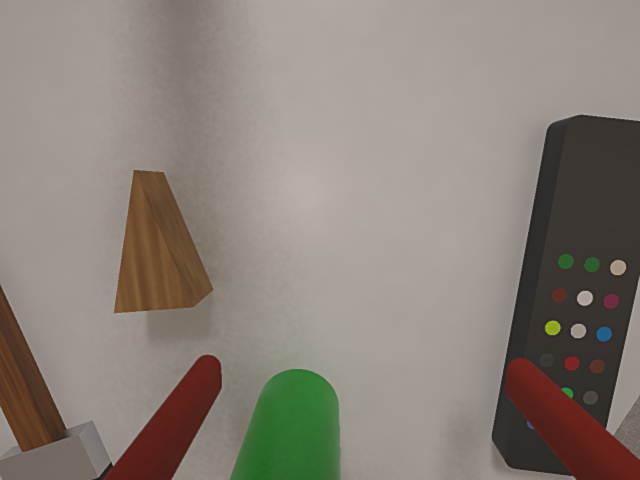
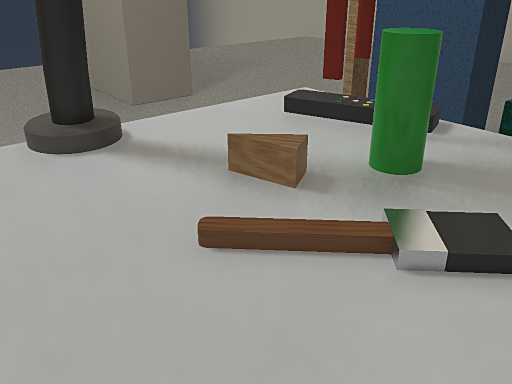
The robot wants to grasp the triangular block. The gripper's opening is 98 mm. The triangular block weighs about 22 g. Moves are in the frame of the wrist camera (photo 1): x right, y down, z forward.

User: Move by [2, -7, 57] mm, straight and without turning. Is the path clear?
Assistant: Yes

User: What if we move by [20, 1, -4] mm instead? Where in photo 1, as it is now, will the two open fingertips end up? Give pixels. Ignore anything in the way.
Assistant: [278, 381] and [571, 385]

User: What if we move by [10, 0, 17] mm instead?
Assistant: [256, 361] and [511, 365]
